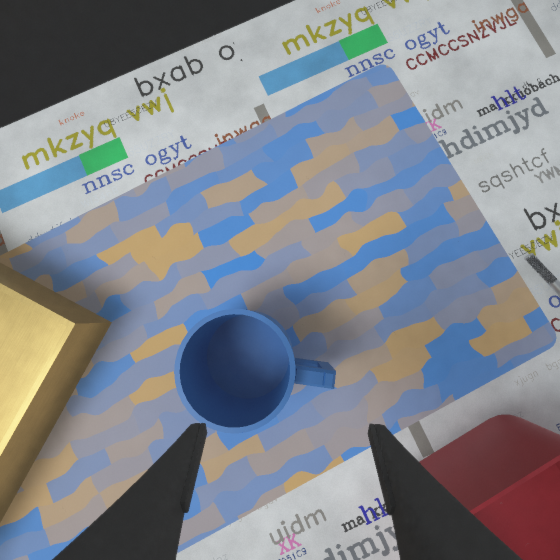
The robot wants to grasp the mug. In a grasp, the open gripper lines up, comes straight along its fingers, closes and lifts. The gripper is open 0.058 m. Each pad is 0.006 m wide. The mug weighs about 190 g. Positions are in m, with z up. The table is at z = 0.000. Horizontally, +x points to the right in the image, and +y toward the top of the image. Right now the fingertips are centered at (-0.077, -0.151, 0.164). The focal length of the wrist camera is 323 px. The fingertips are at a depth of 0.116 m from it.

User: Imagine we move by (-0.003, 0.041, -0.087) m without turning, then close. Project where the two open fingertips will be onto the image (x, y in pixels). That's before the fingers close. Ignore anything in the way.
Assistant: (236, 313) and (327, 313)

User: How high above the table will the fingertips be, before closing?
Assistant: 0.077 m

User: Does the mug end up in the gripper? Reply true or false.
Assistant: false
